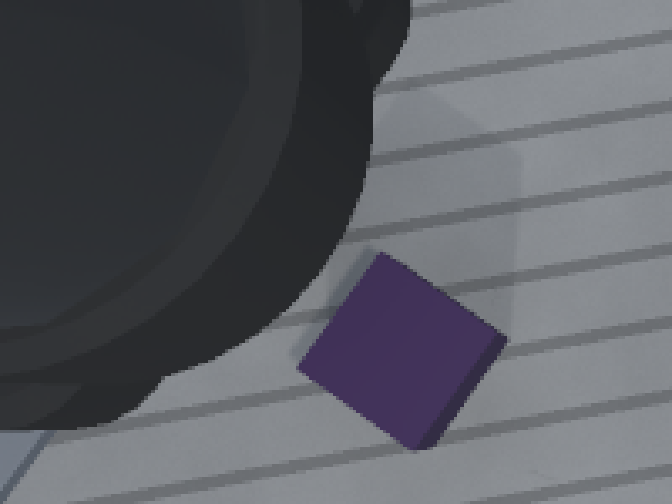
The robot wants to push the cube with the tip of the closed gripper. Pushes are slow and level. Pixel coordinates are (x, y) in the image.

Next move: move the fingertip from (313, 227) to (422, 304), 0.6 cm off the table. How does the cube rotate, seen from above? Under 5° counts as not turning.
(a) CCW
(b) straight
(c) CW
c
